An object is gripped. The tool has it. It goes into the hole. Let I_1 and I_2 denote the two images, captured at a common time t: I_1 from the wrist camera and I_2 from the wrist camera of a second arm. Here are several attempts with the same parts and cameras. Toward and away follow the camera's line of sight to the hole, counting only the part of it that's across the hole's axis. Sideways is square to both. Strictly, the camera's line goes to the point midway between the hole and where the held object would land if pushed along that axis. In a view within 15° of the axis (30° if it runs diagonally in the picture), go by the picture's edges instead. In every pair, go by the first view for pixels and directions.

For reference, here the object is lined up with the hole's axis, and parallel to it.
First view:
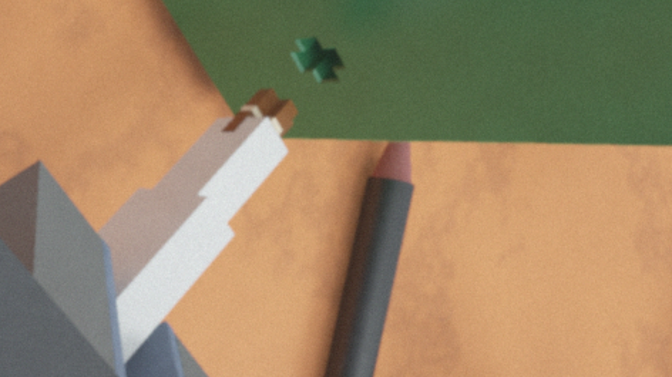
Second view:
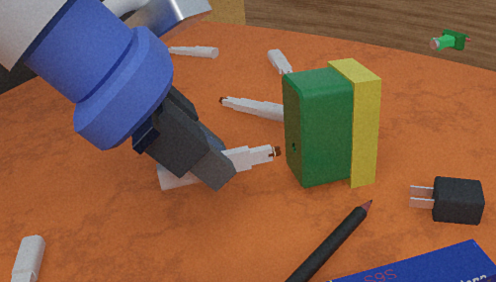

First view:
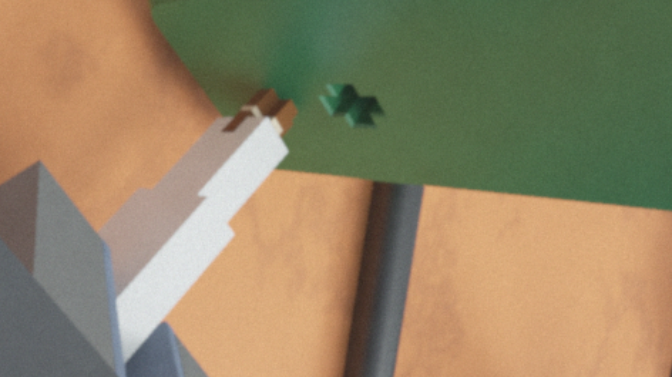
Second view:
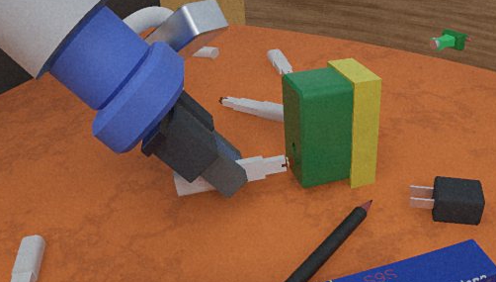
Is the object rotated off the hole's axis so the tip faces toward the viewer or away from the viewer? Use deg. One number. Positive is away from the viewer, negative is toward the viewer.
3
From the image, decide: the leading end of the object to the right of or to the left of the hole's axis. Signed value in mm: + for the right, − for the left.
-7.8
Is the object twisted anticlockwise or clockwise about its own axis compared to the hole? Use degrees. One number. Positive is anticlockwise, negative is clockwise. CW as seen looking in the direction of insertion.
4
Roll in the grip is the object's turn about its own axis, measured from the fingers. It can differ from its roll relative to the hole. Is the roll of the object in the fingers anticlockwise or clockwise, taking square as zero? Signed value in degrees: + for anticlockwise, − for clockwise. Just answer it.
0
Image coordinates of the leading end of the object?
x=277, y=105
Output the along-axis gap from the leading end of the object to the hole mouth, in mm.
0.5 mm

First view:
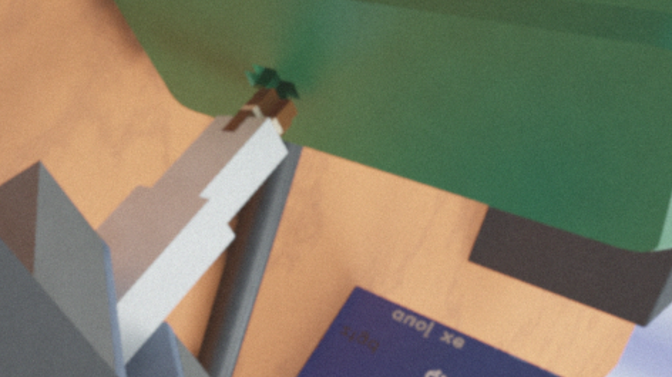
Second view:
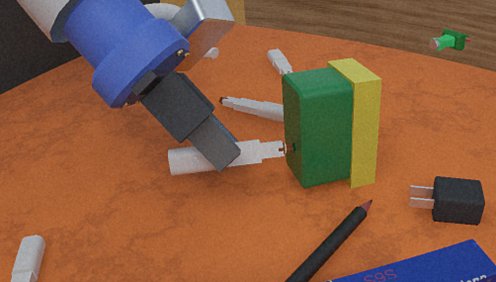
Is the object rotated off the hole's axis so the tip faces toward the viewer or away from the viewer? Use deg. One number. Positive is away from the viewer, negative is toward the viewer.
9
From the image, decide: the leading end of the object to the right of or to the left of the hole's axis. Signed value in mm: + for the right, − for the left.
2.1
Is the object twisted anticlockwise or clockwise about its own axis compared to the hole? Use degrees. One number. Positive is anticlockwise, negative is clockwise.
17
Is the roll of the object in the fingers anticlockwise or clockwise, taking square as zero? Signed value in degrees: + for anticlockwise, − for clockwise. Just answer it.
-4
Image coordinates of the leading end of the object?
x=276, y=105
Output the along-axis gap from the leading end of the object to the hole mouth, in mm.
2.0 mm

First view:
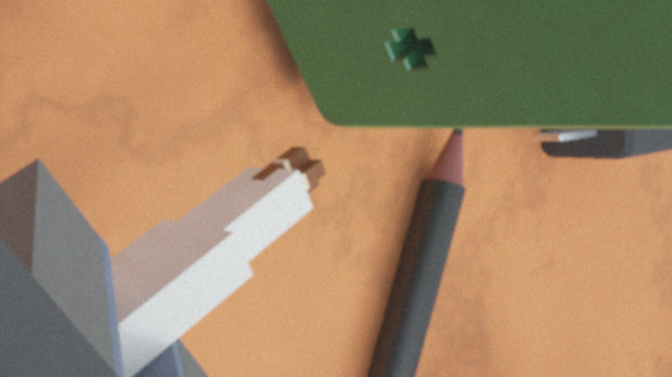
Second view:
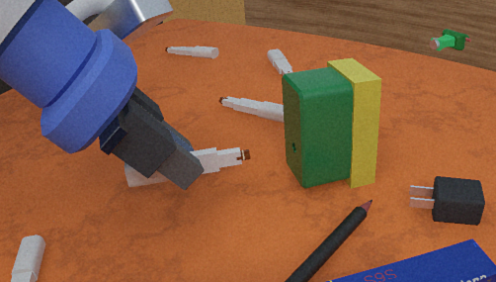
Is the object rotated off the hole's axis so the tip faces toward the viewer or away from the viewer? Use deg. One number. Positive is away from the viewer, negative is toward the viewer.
4
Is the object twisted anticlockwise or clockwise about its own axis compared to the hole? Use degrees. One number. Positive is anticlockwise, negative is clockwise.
0
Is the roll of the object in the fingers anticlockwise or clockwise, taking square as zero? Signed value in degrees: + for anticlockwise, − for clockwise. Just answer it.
0
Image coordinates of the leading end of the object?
x=306, y=165
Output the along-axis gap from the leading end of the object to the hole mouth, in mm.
29.6 mm
